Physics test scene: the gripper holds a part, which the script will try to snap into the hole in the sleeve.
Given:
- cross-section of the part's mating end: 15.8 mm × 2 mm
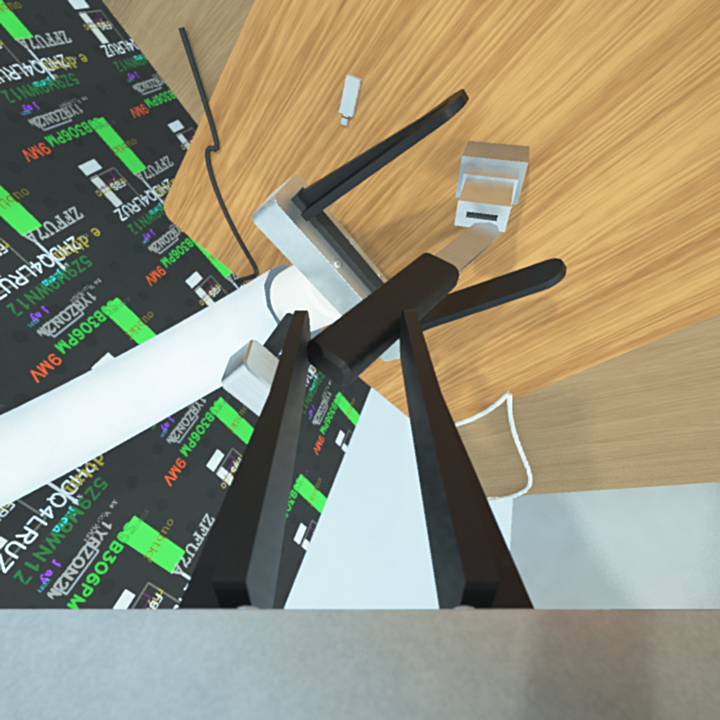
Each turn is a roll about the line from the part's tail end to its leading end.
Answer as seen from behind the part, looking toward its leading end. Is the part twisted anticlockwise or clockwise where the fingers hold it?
clockwise
